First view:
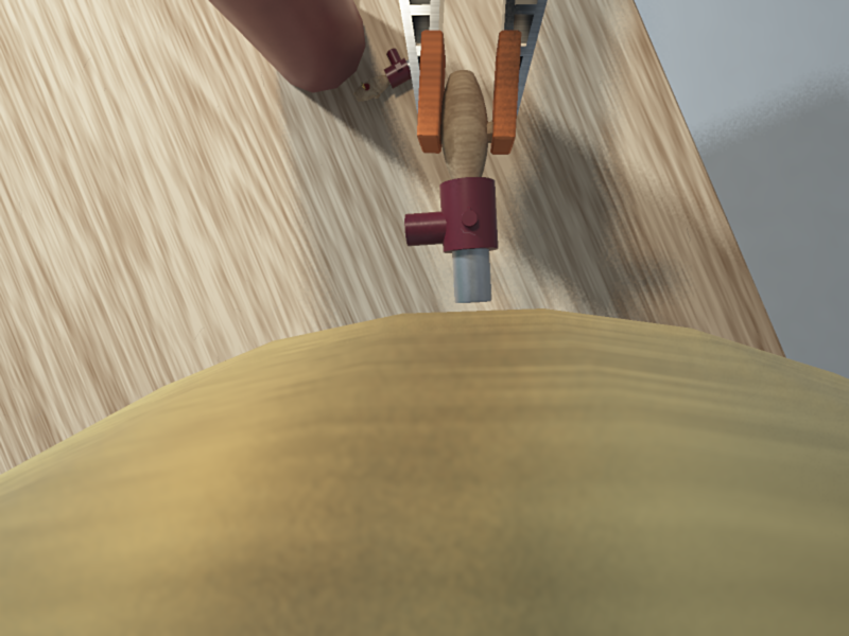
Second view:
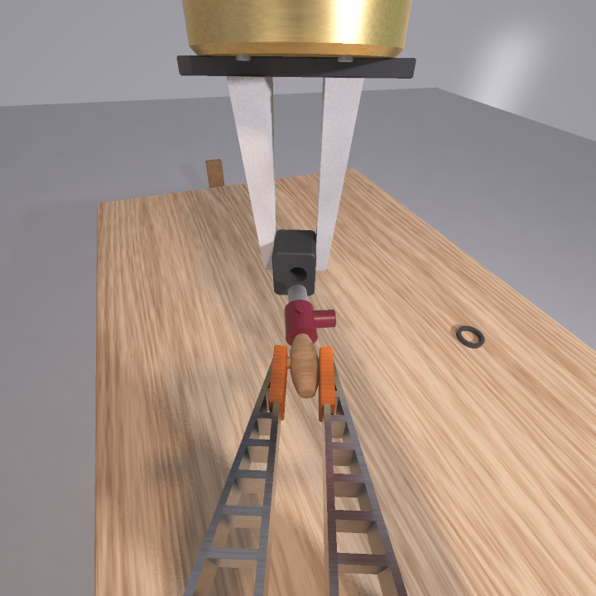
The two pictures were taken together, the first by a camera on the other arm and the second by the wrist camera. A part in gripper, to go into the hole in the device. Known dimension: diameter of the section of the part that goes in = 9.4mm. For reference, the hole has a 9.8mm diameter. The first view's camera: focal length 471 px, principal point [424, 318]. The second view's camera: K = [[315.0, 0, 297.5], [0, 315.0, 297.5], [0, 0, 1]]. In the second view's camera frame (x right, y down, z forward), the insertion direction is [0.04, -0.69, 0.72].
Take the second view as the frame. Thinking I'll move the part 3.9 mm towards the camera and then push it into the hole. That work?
Not yet. Tilt the part's back end 6 degrees left, pivoting on its leading end. Then make that move, and push it straight in.
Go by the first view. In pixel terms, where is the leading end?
[473, 302]
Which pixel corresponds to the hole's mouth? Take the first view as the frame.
[472, 335]
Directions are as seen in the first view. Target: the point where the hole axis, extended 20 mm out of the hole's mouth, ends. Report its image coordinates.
[476, 253]
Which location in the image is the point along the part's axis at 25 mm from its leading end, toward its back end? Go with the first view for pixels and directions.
[468, 203]
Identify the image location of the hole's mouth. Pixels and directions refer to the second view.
[297, 274]
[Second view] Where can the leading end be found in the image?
[297, 291]
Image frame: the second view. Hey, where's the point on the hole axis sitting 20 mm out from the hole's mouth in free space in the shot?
[296, 302]
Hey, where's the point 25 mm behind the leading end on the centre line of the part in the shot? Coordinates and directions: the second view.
[300, 329]
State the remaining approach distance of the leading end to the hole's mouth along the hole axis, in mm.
8.0 mm
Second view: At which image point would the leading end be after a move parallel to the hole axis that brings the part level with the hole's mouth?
[297, 280]
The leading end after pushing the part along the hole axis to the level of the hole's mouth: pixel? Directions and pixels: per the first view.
[471, 333]
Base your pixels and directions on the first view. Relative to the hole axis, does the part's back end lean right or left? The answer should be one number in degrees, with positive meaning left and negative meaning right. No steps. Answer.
6
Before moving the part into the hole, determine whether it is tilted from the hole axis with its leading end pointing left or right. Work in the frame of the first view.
right
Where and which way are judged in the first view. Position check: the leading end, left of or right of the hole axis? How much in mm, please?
0.1 mm left
